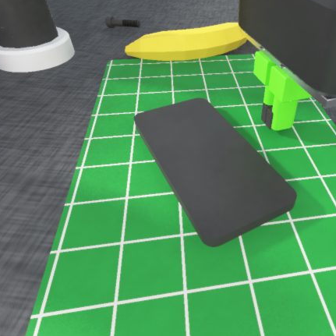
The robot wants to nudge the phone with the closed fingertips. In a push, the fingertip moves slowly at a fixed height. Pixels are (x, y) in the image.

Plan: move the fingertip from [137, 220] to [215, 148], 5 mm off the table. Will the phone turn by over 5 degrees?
Yes
